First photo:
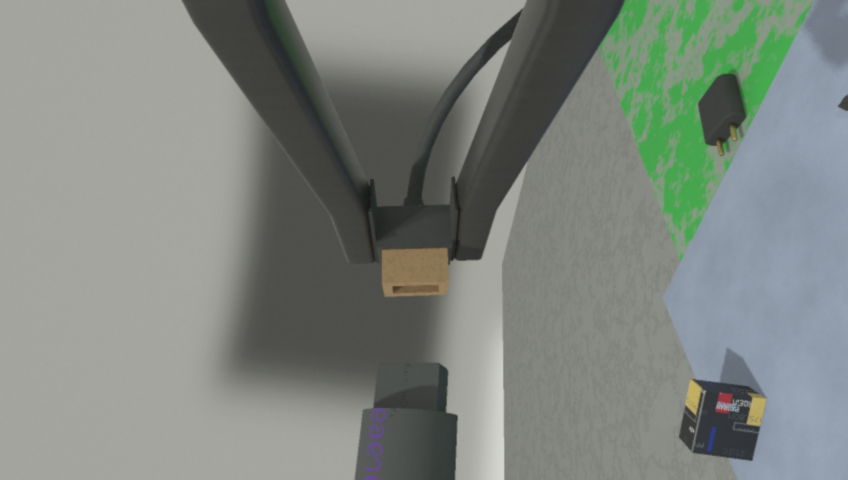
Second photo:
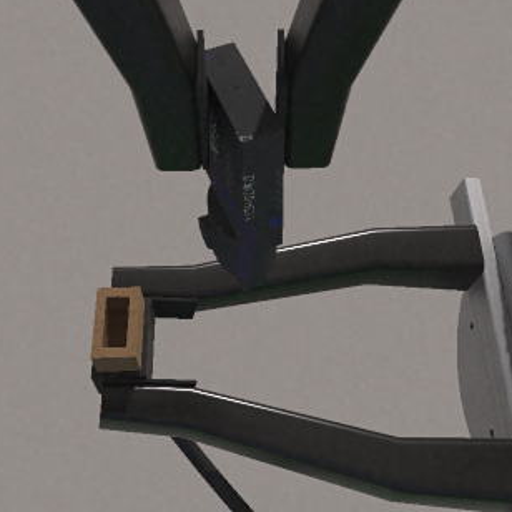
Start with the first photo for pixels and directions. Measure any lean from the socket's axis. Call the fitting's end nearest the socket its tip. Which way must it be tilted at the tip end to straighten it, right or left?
left
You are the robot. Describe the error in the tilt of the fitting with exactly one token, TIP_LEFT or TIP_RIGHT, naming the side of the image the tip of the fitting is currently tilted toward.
TIP_RIGHT
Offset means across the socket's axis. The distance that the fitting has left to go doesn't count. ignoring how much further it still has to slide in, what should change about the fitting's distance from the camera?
make it farther
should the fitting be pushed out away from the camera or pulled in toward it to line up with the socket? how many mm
pushed out away from the camera, 34 mm
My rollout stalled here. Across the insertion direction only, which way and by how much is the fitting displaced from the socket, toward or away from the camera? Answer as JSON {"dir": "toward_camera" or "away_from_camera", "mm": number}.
{"dir": "toward_camera", "mm": 34}
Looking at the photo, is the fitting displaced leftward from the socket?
Yes
